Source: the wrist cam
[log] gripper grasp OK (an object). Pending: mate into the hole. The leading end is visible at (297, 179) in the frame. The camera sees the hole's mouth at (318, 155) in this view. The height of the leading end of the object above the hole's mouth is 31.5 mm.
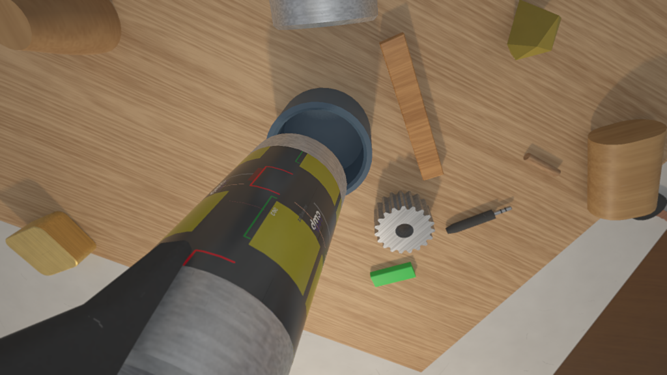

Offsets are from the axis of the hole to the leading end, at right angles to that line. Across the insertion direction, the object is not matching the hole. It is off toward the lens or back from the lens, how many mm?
Back from the lens, 4 mm.
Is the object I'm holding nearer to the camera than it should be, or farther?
It's farther than it should be.
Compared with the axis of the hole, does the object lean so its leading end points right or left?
Right
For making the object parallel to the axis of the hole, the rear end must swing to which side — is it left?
No
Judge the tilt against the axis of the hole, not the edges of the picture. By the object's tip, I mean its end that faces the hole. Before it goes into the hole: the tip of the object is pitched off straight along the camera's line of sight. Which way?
Toward the lens
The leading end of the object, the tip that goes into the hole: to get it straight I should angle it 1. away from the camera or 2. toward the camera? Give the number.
1
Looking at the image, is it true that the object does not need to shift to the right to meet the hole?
No
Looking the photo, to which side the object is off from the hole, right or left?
Left
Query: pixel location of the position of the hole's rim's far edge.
(305, 191)
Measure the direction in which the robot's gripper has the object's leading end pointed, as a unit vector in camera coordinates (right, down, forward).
[0.20, -0.51, 0.84]
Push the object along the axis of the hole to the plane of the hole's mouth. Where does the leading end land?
(306, 156)
